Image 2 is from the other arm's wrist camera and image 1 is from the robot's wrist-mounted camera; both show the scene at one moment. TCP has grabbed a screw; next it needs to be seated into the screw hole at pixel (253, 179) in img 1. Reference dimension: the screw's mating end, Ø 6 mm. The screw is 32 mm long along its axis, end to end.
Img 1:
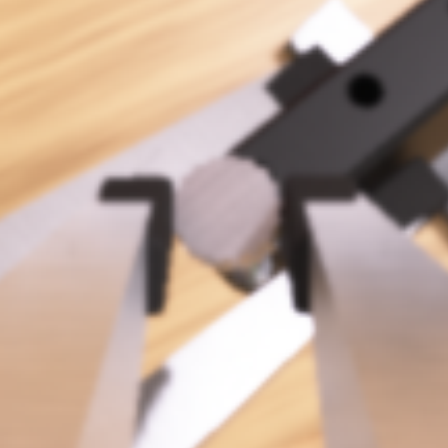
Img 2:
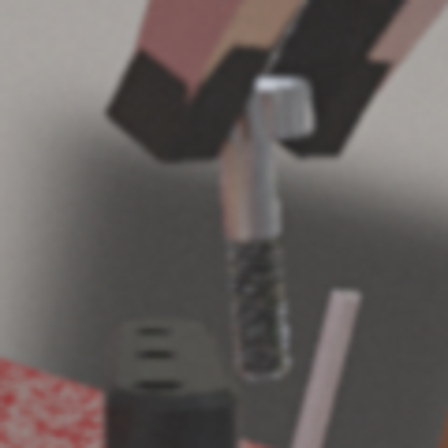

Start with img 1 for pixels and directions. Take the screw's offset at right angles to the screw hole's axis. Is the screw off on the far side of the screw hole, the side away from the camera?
No
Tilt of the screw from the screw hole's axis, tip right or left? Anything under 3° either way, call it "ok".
Right
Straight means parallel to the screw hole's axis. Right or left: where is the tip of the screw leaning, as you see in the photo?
right
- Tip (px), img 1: (251, 268)
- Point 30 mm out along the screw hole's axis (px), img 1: (263, 109)
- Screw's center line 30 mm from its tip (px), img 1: (226, 211)
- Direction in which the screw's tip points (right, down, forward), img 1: [0.18, 0.31, 0.93]
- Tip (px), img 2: (263, 371)
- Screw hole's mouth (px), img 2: (158, 385)
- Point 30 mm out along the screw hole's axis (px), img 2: (158, 132)
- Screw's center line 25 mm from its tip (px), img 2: (245, 146)
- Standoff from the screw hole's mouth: 3 mm
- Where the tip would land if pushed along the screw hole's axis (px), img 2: (262, 402)
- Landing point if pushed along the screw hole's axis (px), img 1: (250, 274)
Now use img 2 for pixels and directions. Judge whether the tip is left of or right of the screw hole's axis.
Right
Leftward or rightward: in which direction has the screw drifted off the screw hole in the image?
Rightward
